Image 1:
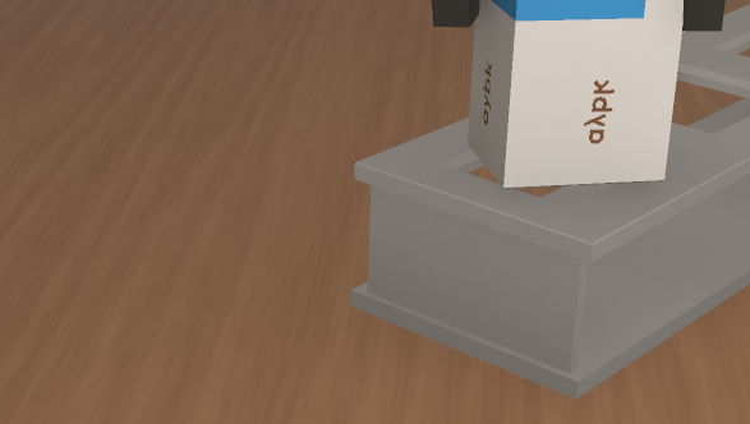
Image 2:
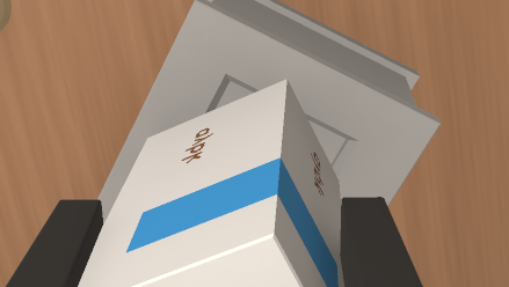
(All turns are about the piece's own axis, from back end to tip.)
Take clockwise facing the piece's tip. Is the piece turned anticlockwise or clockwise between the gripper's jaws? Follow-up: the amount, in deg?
25 degrees clockwise
